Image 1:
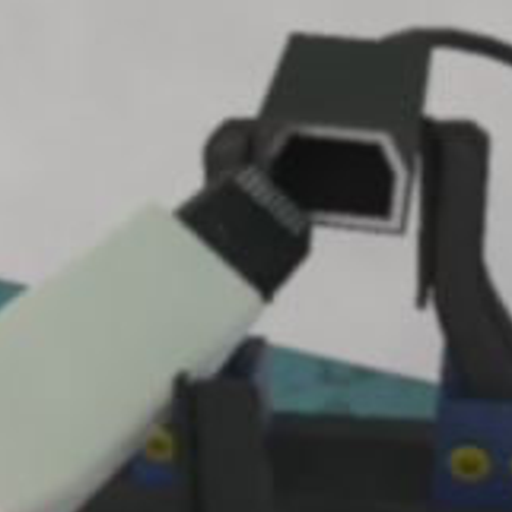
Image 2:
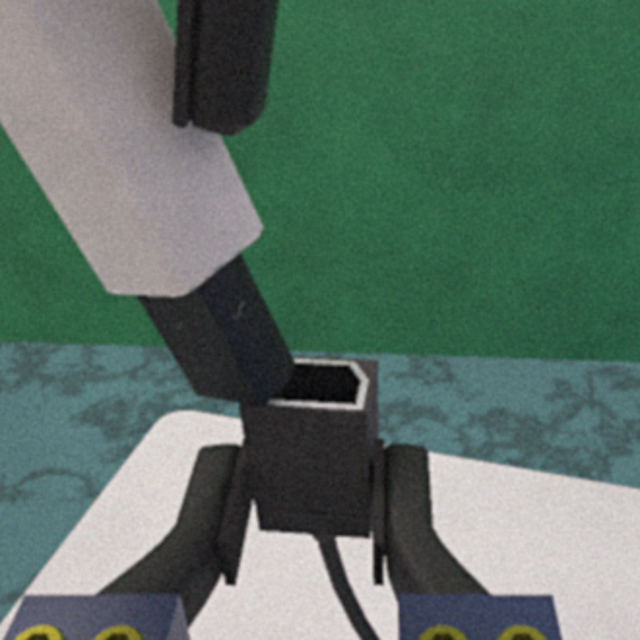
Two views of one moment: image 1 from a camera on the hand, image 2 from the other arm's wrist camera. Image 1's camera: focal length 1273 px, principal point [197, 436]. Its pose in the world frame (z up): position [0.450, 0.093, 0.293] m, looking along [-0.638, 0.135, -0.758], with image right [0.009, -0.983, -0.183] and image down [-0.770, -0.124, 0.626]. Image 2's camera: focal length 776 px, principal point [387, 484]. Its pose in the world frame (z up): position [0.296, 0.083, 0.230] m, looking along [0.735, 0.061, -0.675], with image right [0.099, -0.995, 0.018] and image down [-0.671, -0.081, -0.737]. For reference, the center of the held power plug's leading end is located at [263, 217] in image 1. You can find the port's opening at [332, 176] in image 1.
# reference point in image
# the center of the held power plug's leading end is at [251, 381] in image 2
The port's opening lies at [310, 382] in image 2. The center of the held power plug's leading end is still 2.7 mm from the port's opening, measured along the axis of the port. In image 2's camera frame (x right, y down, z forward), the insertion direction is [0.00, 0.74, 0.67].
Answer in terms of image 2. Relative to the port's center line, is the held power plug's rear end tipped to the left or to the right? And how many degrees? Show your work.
Leading end at [251, 381]
30 mm back along its center line: [129, 160]
If it were straight, that would be at [217, 147]
The difference has a component of 91.2 px to the left
At about 9.5 px/mm, that's 91.2 / 9.5 = 9.6 mm
Its rear end leans asin(9.6 / 30) = 19° that way, so its leading end points to the right
Answer: left, 19°
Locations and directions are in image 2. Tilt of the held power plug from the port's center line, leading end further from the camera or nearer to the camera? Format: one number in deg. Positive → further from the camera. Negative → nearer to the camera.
-5
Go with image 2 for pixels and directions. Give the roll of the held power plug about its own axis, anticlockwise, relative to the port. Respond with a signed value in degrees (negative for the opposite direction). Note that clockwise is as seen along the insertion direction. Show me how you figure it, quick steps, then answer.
Across its leading end, its midline runs from [229, 402] to [272, 361]
Matched to the port, that would run from [243, 401] to [258, 363]
So it's rolled about 30° clockwise
Answer: -30
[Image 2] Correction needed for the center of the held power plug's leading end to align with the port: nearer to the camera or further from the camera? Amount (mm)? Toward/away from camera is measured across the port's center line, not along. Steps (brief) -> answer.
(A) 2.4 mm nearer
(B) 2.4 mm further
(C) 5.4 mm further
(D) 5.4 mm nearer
Image 2: leading end at [251, 381], port at [310, 382]
Image 1: leading end at [263, 217], port at [332, 176]
Let g be the gap along the axis, d the offset away from image 2's camera, and s the offset to the right in image 2
s ≈ -7.9 mm
In image 2 it looks 0.7 mm out along the axis: 0.83 g + 0.56 d + 0.02 s = 0.7
In image 1 it looks 6.1 mm out along the axis: 0.47 g - 0.8 d - 0.37 s = 6.1
Solving: g = 2.7 mm, d = -2.4 mm
Answer: B
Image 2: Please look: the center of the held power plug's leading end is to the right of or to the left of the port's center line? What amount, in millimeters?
left, 7.9 mm
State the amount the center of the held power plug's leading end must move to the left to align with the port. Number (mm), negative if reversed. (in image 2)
-7.9
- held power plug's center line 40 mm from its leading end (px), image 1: [46, 406]
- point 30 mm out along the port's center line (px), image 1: [291, 328]
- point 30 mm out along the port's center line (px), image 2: [291, 160]
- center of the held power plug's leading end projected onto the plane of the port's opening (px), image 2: [253, 398]
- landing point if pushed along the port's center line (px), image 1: [267, 205]
